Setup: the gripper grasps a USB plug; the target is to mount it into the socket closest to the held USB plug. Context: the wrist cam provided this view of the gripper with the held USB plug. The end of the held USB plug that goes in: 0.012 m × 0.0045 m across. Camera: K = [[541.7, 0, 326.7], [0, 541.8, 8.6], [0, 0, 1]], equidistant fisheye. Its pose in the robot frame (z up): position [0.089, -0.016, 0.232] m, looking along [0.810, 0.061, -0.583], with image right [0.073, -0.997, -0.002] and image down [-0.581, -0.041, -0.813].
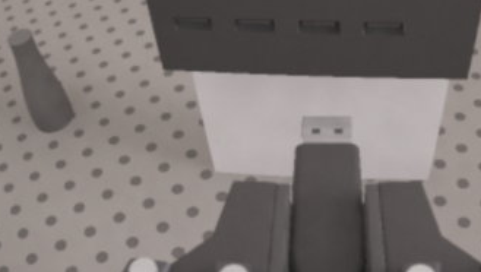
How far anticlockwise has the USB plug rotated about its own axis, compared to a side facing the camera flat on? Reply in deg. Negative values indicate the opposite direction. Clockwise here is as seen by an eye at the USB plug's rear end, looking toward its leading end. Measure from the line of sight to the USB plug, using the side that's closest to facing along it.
0.0

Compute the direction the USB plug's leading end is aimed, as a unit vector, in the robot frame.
[0.99, 0.07, -0.12]

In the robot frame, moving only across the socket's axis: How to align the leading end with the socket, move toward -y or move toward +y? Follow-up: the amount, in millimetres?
4.2 mm +y

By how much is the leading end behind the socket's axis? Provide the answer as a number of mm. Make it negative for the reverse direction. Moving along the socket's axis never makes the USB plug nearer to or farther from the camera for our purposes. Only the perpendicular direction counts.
0.6

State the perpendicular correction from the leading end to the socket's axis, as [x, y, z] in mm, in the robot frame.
[-0.1, 4.2, 0.8]

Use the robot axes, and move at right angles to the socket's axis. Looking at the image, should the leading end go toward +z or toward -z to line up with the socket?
+z

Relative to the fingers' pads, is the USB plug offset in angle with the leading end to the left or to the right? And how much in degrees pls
0.0°

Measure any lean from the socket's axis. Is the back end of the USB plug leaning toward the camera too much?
Yes

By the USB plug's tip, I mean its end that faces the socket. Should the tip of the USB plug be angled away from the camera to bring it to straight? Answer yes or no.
no

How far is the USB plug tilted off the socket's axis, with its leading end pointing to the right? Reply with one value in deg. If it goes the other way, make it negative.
-2.1

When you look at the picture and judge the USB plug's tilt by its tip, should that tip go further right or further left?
The tip should go further right.

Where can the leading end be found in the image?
(327, 122)

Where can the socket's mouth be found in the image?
(318, 27)

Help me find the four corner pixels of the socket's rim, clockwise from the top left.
(297, 20), (339, 21), (339, 34), (298, 33)

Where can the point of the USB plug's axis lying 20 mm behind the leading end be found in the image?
(327, 181)

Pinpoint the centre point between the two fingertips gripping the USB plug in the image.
(327, 215)

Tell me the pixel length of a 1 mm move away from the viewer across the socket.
2.7

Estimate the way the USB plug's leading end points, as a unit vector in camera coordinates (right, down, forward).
[0.00, -0.48, 0.88]

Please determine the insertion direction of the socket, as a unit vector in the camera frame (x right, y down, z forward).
[0.05, -0.58, 0.81]

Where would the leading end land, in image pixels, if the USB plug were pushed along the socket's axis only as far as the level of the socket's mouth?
(332, 30)

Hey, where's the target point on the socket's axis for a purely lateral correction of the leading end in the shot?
(310, 119)

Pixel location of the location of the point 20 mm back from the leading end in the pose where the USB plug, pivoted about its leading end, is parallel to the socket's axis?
(323, 188)
